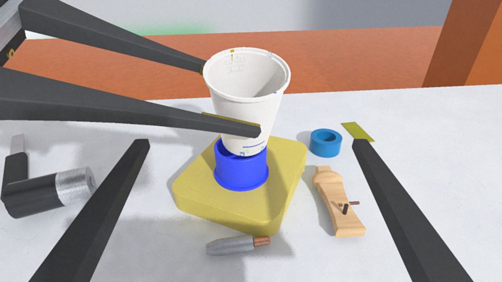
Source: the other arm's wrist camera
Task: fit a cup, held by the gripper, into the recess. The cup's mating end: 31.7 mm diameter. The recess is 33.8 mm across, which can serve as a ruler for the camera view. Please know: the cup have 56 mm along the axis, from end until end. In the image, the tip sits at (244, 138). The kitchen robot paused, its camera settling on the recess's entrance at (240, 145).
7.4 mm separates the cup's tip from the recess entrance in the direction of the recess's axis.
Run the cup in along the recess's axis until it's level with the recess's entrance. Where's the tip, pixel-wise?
(245, 146)
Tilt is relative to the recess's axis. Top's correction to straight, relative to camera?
16.3° away from the camera.
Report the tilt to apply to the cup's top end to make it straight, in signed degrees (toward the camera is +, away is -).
-16.3°
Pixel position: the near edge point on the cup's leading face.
(245, 156)
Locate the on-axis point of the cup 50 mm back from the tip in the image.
(246, 79)
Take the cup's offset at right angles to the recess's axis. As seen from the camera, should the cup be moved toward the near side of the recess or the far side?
far
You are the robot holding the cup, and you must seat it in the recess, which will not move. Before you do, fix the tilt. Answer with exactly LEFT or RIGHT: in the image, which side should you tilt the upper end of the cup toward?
LEFT
